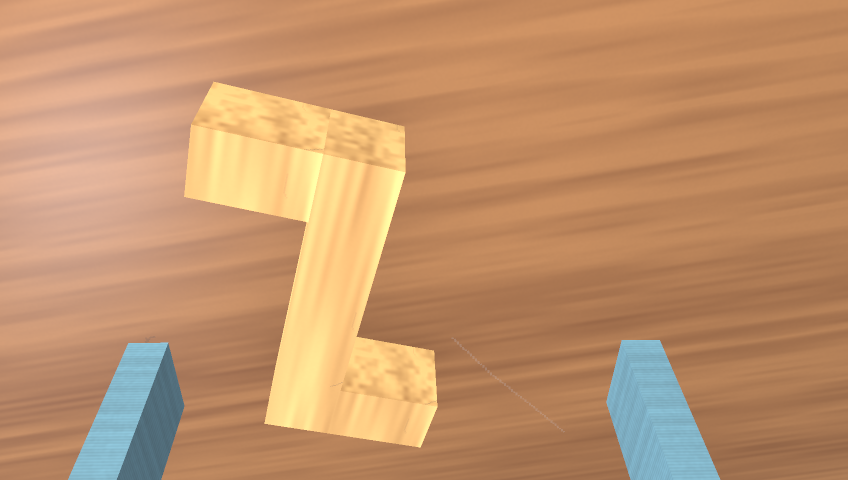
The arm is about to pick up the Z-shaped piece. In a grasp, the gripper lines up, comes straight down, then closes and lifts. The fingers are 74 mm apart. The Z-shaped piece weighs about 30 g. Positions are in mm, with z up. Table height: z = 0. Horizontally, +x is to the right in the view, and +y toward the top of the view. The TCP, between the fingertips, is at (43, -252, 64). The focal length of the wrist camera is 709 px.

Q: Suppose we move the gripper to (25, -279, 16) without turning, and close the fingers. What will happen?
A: It's held firmly, and lifts cleanly.

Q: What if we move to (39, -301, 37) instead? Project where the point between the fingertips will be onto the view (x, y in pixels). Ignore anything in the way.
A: (384, 435)

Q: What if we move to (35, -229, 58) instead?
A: (342, 245)

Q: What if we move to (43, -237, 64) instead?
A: (395, 301)

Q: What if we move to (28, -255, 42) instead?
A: (323, 301)

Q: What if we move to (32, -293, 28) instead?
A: (354, 384)

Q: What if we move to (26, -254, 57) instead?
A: (302, 354)
